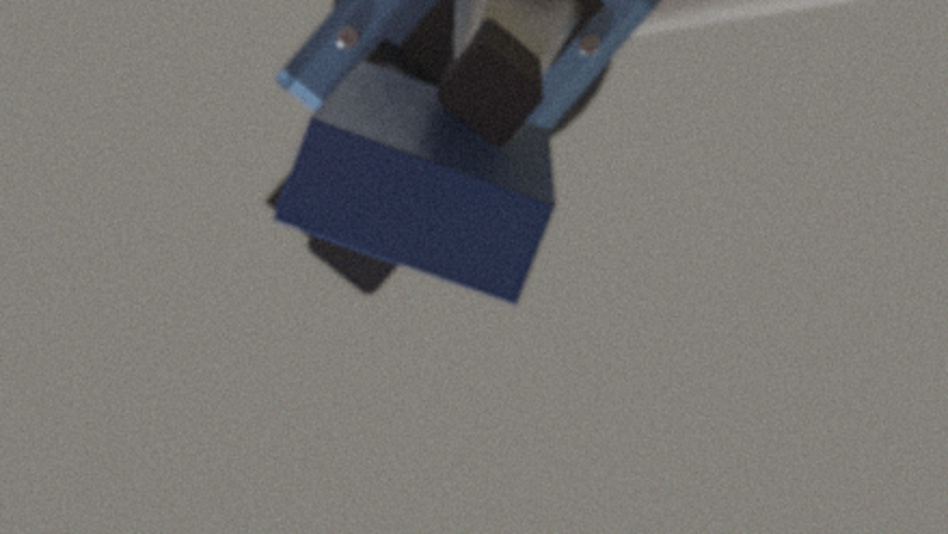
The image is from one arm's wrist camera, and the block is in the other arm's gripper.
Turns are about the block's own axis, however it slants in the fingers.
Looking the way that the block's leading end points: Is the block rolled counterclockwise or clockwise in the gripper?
clockwise

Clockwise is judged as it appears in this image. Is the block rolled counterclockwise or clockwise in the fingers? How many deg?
20° counterclockwise

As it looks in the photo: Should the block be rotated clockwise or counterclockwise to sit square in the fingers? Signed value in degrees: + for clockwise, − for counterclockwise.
+20

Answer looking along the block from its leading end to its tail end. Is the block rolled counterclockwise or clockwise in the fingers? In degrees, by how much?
20° counterclockwise
